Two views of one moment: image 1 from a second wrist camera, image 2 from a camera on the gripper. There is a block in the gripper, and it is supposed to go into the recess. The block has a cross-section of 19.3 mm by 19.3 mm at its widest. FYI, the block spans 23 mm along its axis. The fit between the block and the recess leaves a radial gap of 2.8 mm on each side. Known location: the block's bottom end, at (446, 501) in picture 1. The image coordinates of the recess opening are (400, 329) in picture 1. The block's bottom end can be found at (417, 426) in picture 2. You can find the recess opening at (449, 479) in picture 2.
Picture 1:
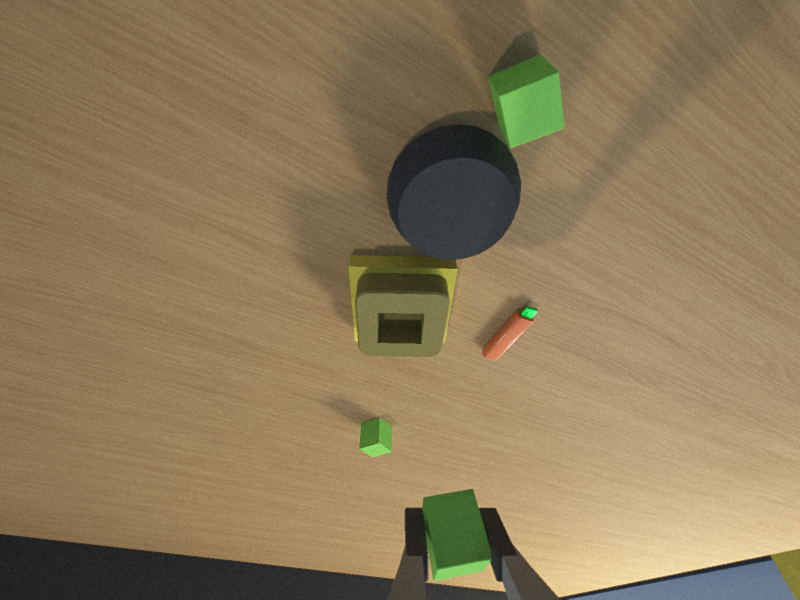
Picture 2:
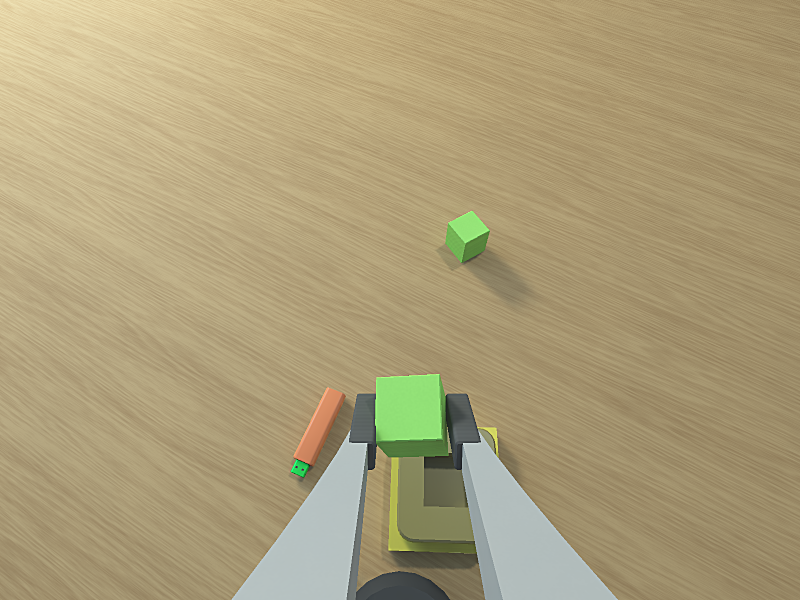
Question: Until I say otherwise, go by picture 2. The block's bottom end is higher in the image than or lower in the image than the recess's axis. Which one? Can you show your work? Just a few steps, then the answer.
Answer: Leading end at (417, 426), recess at (449, 479)
Gap along the axis ≈ 86.1 mm
Pushed straight in, it lands at (412, 470)
Its miss has a component of 8.8 px toward the top of the picture
Scale that way ≈ 2.16 px/mm
Offset = 8.8 / 2.16 = 4.1 mm
Answer: higher
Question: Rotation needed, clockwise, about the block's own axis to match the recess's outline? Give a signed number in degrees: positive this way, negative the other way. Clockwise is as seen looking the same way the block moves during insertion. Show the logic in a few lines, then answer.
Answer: Across its leading end, its midline runs from (389, 428) to (447, 425)
Matched to the recess, that would run from (389, 427) to (447, 426)
So it's rolled about 2° anticlockwise
Answer: 2
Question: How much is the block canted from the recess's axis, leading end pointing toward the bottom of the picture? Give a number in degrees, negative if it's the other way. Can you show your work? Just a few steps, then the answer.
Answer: Leading end at (417, 426)
20 mm back along its center line: (409, 409)
If it were straight, that would be at (420, 410)
The difference has a component of 0.3 px toward the top of the picture
At about 3.35 px/mm, that's 0.3 / 3.35 = 0.1 mm
Its rear end leans asin(0.1 / 20) = 0° that way
Answer: 0
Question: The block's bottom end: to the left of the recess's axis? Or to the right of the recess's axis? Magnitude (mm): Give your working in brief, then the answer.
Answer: Leading end at (417, 426), recess at (449, 479)
Gap along the axis ≈ 86.1 mm
Pushed straight in, it lands at (412, 470)
Its miss has a component of 37.1 px to the left
Scale that way ≈ 2.05 px/mm
Offset = 37.1 / 2.05 = 18.1 mm
Answer: 18.1 mm left
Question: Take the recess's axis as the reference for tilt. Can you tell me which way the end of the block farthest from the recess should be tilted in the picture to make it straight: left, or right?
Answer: Right
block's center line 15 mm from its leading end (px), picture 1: (456, 544)
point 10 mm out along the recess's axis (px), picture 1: (400, 343)
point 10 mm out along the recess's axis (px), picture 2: (451, 476)
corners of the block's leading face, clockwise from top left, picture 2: (389, 399), (445, 397), (448, 456), (388, 457)
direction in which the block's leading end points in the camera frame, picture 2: [0.16, 0.48, 0.86]
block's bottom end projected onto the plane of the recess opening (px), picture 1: (432, 333)
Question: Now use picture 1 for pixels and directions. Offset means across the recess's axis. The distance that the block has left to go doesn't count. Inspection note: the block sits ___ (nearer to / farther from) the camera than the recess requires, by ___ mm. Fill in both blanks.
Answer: Farther from, 5.1 mm
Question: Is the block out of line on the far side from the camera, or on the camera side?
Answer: On the far side from the camera, 5.1 mm.
